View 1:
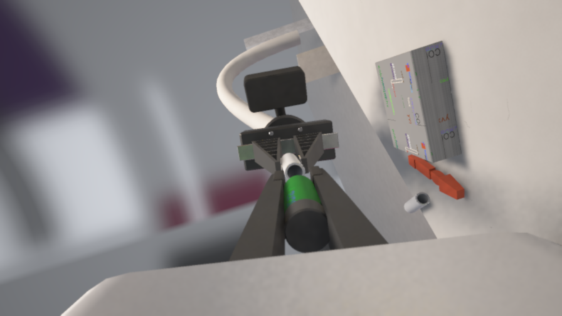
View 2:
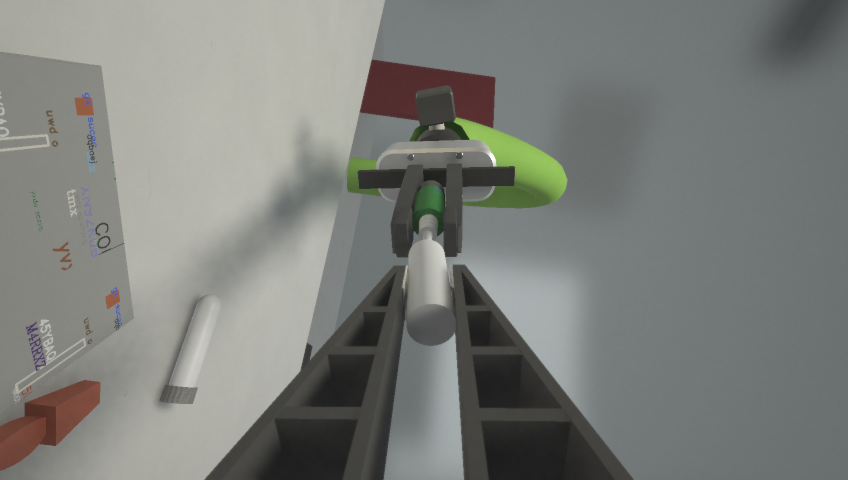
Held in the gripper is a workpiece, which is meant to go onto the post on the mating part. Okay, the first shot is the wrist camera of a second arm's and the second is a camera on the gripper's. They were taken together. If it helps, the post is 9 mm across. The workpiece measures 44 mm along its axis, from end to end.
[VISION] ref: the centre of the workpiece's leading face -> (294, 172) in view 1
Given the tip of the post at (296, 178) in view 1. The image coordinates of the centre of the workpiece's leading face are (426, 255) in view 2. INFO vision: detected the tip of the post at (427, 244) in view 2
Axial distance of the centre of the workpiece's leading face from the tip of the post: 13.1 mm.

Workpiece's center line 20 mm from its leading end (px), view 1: (292, 166)
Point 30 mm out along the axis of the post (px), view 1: (294, 168)
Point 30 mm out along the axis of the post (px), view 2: (424, 279)
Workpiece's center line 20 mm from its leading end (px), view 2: (428, 281)
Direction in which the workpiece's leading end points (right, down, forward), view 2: [-0.01, -0.37, 0.93]
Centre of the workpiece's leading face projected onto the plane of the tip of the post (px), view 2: (427, 242)
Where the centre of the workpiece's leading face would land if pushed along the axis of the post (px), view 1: (295, 177)
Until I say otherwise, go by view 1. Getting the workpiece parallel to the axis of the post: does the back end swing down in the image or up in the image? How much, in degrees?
1 degree up
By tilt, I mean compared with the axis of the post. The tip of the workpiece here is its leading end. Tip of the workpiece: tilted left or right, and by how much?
Right by 3°
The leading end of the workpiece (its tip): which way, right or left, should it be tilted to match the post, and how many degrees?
Left, 3°
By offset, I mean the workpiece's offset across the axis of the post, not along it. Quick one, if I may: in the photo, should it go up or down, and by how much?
Down, 0.9 mm
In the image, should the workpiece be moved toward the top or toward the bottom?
Bottom
